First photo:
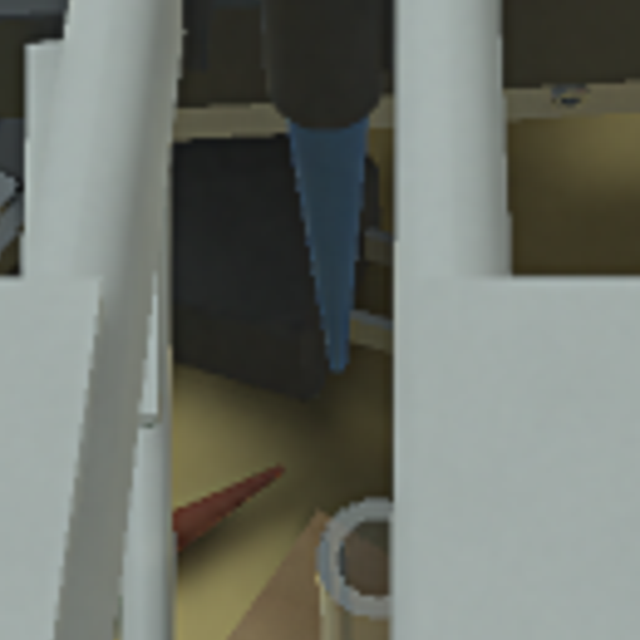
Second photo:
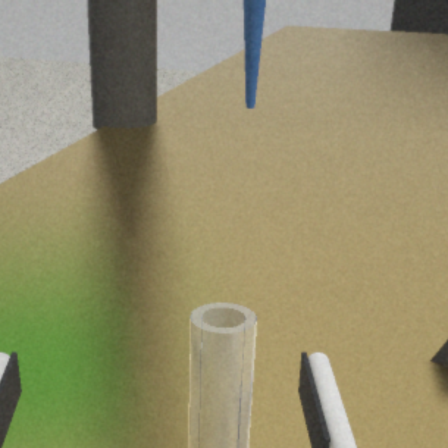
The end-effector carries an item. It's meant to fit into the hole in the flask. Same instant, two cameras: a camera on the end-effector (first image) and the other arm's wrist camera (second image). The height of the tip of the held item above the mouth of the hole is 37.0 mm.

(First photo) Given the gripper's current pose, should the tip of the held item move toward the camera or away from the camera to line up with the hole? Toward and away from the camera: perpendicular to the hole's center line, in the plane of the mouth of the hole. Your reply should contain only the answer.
toward
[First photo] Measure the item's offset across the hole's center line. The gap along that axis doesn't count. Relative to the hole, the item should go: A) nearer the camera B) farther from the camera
A
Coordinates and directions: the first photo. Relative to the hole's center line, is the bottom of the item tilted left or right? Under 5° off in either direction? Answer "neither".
neither
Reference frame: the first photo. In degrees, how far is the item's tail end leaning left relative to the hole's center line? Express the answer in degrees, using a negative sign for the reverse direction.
-1
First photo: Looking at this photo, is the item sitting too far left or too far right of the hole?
It's sitting too far left.
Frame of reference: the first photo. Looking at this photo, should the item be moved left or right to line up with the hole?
It should be moved right.
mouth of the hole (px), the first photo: (378, 557)
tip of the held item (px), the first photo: (337, 365)
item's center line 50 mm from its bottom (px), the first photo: (324, 41)
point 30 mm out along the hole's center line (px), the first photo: (371, 411)
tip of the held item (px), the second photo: (250, 107)
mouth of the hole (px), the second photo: (223, 317)
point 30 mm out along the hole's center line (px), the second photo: (230, 150)
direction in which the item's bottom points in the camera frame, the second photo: [0.00, 0.87, 0.50]
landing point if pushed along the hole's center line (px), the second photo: (239, 320)
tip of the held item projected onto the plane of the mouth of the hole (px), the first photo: (349, 549)
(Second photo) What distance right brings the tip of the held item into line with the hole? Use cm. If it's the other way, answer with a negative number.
-0.28
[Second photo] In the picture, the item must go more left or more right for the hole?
More left
